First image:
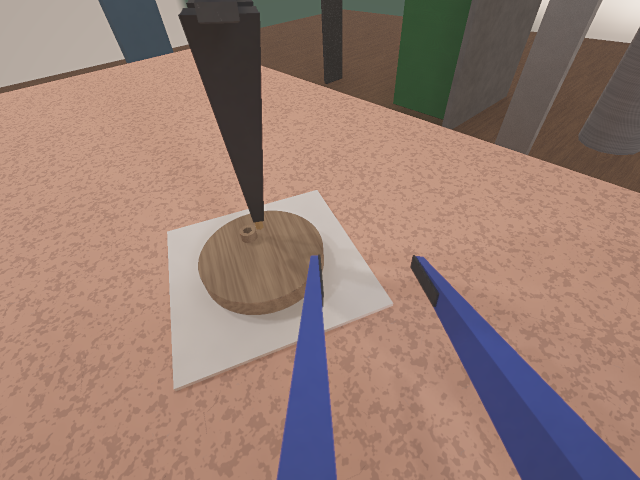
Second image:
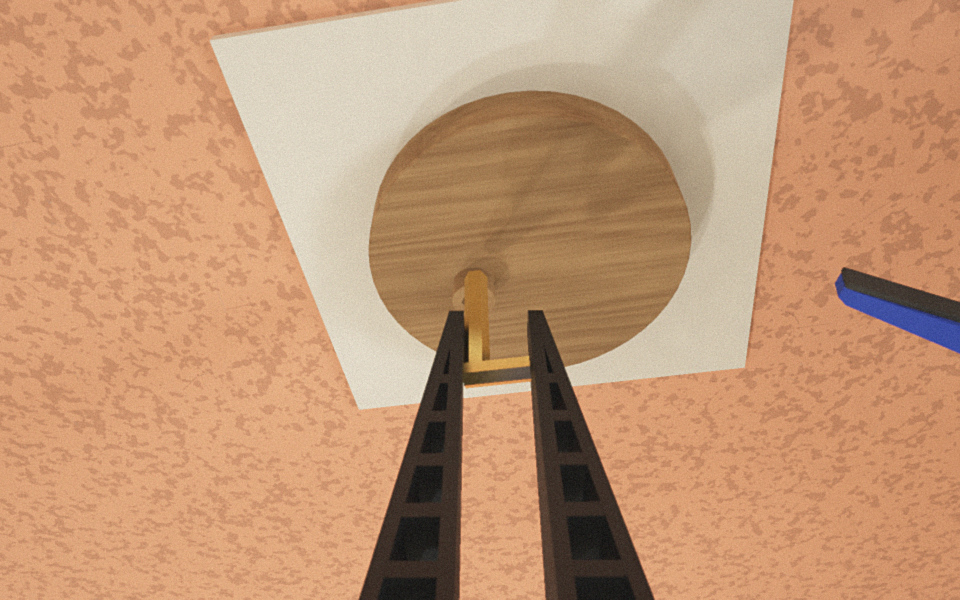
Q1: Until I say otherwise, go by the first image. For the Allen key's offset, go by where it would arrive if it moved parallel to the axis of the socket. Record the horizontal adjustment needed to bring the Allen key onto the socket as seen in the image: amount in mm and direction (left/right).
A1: 9.3 mm left
